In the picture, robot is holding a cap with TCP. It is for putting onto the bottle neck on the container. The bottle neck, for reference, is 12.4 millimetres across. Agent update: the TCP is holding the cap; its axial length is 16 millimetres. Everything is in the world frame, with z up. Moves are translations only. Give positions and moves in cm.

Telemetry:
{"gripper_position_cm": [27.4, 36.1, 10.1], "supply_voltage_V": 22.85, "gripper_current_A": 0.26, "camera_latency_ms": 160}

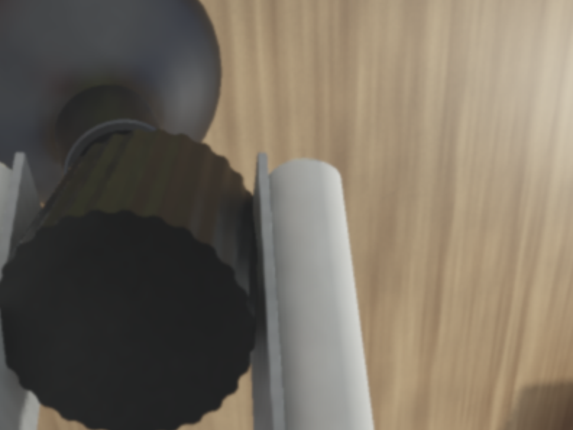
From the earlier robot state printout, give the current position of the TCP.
[27.4, 36.1, 10.1]
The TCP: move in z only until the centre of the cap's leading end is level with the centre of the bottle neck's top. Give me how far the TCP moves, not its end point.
[0.0, 0.0, -1.9]
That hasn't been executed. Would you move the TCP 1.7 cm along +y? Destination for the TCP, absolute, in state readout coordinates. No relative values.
[27.4, 37.8, 10.1]
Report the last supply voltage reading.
22.85 V
